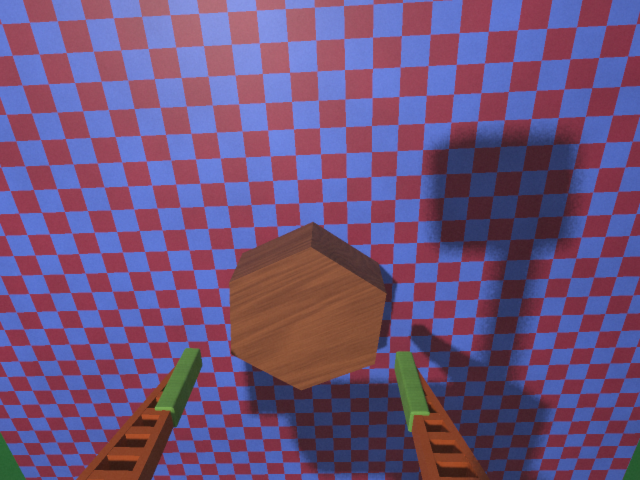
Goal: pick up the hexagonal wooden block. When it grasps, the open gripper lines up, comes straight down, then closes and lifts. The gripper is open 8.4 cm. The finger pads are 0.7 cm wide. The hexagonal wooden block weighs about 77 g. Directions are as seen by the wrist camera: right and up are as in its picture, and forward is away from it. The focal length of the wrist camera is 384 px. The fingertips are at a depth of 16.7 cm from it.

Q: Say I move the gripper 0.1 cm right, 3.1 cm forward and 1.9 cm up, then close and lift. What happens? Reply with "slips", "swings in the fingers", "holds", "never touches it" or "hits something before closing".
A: holds
